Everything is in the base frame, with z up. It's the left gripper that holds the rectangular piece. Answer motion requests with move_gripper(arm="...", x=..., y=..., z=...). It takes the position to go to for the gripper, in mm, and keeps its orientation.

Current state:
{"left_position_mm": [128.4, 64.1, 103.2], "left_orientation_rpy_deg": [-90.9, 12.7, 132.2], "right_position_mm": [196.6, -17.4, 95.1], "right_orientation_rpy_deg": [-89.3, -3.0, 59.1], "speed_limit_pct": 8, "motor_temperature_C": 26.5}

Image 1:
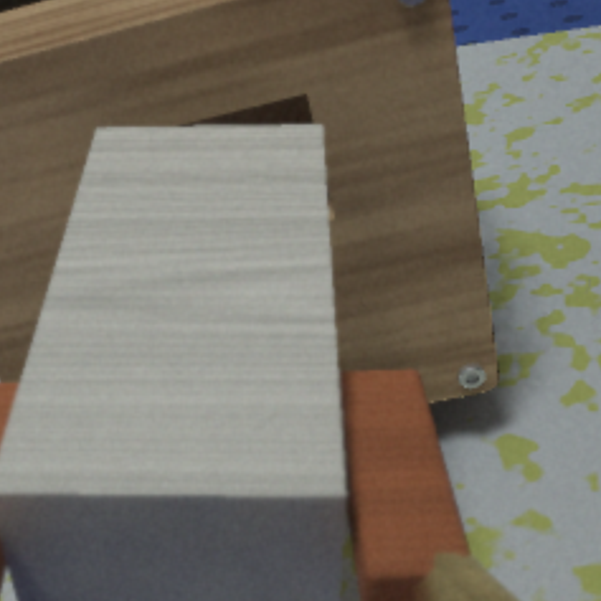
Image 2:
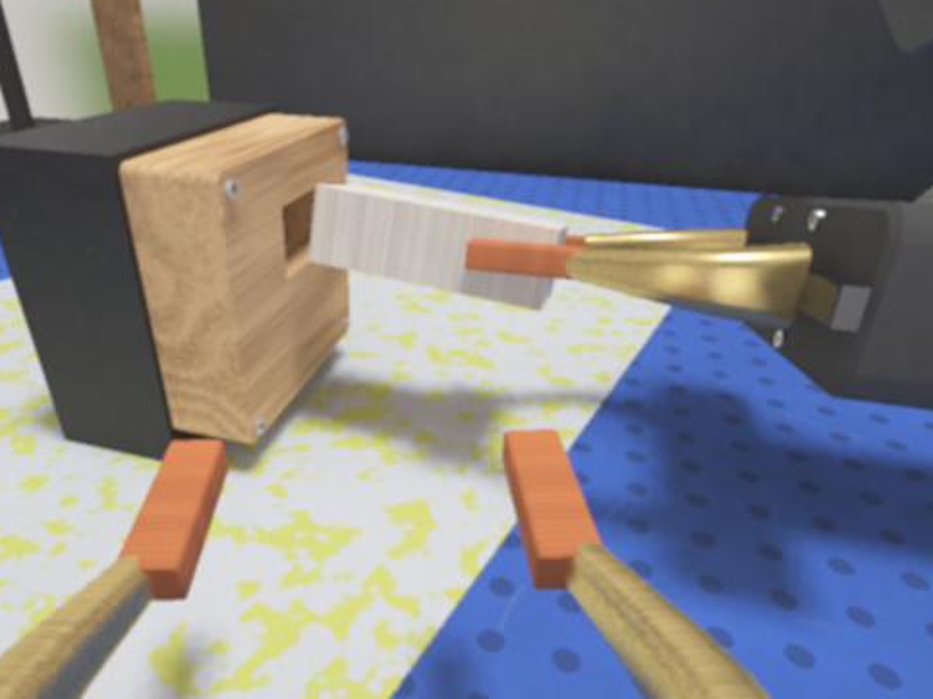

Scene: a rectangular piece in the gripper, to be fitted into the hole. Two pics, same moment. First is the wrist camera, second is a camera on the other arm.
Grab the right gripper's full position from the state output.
[196.6, -17.4, 95.1]
